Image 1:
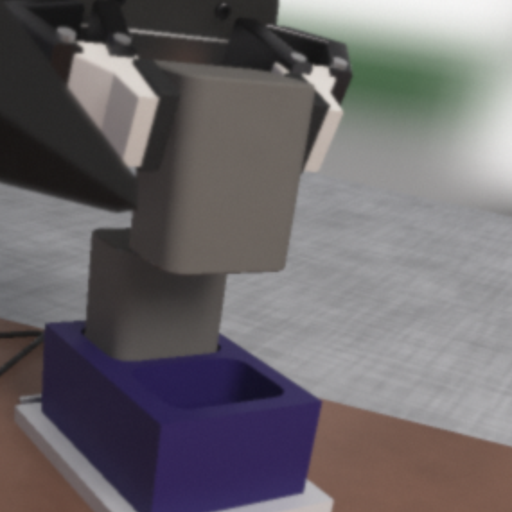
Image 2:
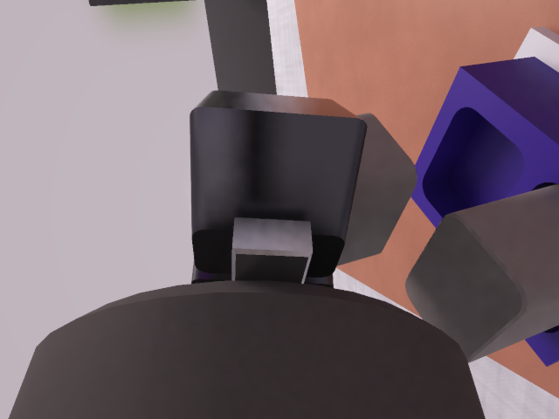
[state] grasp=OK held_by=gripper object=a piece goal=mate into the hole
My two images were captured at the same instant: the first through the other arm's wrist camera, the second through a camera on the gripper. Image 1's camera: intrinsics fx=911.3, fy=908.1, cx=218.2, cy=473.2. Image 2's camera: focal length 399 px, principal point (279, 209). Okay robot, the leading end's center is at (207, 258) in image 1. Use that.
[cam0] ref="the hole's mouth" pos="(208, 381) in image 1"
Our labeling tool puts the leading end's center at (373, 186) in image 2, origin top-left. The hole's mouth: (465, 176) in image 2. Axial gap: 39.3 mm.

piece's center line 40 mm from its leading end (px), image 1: (225, 111)
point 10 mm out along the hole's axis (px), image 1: (212, 352)
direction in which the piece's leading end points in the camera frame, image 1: [-0.13, 0.87, 0.47]
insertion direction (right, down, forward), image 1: [-0.13, 0.87, 0.47]
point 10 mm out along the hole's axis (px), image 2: (442, 182)
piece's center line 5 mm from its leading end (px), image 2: (359, 190)
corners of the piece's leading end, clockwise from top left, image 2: (368, 107), (422, 173), (378, 257), (340, 196)
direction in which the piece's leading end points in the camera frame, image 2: [0.93, -0.22, 0.30]
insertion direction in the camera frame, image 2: [0.93, -0.22, 0.30]
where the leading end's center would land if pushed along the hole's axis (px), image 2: (473, 163)
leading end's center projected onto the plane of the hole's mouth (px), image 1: (191, 383)
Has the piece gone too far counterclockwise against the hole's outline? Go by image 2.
No
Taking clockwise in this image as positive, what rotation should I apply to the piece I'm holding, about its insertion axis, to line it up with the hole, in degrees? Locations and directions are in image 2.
-2°
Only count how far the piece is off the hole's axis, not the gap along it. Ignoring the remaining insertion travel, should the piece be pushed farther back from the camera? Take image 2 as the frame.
Yes.
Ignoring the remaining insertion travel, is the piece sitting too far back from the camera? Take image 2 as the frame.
No.
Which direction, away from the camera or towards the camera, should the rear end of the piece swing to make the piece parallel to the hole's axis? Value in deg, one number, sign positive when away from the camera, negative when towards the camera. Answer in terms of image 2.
0
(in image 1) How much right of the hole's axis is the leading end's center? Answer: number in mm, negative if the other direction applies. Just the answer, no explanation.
-5.2
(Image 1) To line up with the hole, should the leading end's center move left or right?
right
